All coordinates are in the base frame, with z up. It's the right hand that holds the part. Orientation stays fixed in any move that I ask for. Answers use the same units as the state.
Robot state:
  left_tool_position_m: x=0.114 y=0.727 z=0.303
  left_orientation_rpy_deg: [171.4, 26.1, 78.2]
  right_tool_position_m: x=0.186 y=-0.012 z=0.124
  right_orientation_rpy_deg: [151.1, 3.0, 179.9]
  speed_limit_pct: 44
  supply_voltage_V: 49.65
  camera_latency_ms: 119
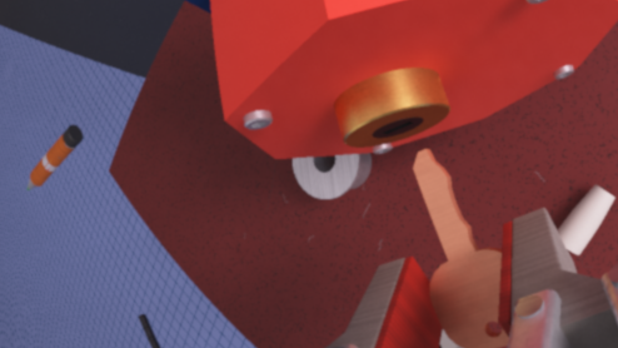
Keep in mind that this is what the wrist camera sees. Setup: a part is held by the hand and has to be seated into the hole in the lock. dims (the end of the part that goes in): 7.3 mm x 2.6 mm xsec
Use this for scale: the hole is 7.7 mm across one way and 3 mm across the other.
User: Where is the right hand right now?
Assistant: x=0.186 y=-0.012 z=0.124
